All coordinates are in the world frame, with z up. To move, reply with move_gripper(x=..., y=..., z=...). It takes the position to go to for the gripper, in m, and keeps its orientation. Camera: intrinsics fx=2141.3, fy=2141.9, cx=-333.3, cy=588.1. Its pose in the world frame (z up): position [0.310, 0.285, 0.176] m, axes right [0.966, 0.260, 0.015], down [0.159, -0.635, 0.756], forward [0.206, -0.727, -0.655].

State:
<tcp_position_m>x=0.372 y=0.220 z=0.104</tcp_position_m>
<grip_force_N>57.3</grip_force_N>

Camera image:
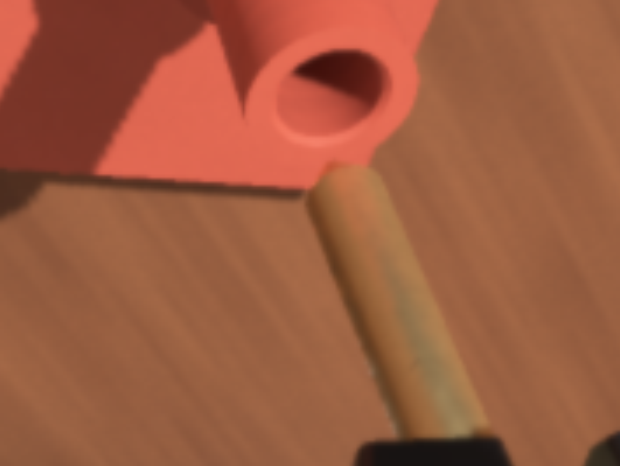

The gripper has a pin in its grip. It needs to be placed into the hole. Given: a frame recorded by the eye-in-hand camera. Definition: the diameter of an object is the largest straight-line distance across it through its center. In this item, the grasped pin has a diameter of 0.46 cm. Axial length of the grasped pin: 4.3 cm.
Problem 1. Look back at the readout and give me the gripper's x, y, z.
x=0.372 y=0.220 z=0.104
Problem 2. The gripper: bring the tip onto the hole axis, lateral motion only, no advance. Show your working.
Now at x=0.372 y=0.220 z=0.104
Move by x=-0.001 y=0.003 z=0.000
x: 0.372 - 0.001 = 0.371
y: 0.220 + 0.003 = 0.223
z: 0.104 + 0.000 = 0.104
=> move_gripper(x=0.371, y=0.223, z=0.104)
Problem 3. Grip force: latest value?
57.3 N
